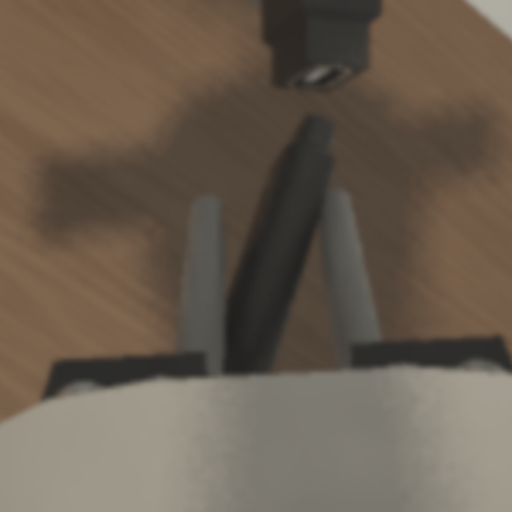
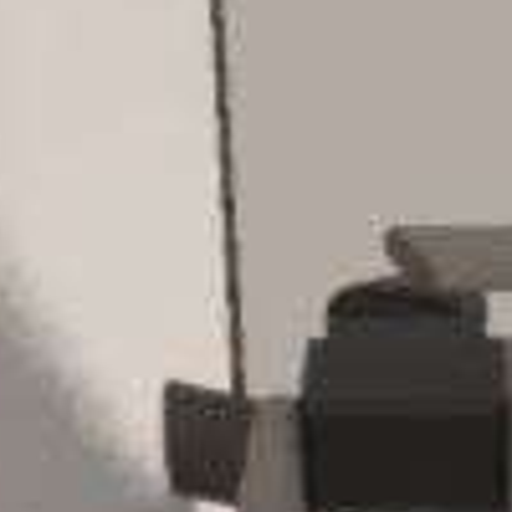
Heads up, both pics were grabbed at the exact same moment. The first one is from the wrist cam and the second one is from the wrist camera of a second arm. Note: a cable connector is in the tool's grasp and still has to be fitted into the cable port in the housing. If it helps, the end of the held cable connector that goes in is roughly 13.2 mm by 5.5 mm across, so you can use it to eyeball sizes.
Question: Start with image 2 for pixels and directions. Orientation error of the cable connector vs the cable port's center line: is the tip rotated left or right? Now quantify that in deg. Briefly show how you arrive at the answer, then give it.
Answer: Tip at [385, 328]
30 mm back along its center line: [420, 311]
If it were straight, that would be at [390, 240]
The difference has a component of 32.8 px right
At about 6.87 px/mm, that's 32.8 / 6.87 = 4.8 mm
Its rear end leans asin(4.8 / 30) = 9° that way, so its tip points left
Answer: 9° left

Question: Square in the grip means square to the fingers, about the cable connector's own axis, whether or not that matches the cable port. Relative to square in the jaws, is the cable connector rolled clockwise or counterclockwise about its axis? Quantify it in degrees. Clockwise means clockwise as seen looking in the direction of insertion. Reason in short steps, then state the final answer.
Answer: Across its tip, its midline runs from [382, 349] to [388, 306]
Square in the fingers, that would run from [377, 348] to [393, 307]
So it's rolled about 14° clockwise
Answer: 14° clockwise

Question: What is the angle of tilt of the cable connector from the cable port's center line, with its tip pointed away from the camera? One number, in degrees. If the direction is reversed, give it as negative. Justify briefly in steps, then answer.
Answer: Tip at [385, 328]
30 mm back along its center line: [420, 311]
If it were straight, that would be at [390, 240]
The difference has a component of 64.2 px farther from the camera
At about 6.33 px/mm, that's 64.2 / 6.33 = 10.1 mm
Its rear end leans asin(10.1 / 30) = 20° that way, so its tip points closer to the camera
Answer: -20

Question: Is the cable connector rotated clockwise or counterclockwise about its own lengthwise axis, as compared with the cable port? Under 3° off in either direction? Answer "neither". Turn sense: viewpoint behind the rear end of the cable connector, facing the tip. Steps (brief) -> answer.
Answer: Across its tip, its midline runs from [382, 349] to [388, 306]
Matched to the cable port, that would run from [385, 350] to [385, 306]
So it's rolled about 7° counterclockwise
Answer: Counterclockwise

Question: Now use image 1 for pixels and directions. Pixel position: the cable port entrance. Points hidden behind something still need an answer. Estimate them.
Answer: [318, 77]

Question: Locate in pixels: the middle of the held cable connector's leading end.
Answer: [313, 130]

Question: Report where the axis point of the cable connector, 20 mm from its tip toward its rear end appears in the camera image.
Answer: [278, 240]

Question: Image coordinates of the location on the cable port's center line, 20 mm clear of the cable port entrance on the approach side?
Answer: [318, 197]

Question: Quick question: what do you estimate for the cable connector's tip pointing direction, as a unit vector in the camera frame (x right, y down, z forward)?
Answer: [0.30, -0.85, 0.43]

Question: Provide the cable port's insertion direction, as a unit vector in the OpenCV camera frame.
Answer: [0.01, -0.98, 0.22]

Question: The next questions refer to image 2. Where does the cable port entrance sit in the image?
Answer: [407, 358]

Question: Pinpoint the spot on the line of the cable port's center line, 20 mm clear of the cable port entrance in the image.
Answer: [408, 291]

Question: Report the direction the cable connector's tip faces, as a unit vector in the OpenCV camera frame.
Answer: [-0.15, 0.03, -0.99]

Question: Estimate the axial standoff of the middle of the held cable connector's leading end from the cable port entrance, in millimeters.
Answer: 8.4

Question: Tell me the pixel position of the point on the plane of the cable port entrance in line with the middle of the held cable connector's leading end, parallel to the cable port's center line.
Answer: [383, 358]

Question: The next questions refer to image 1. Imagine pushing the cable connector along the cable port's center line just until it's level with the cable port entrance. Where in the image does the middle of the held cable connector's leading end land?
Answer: [313, 81]

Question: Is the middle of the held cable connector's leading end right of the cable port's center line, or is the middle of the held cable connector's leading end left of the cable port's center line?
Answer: Left

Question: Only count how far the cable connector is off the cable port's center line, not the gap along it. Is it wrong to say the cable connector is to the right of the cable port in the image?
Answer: Yes
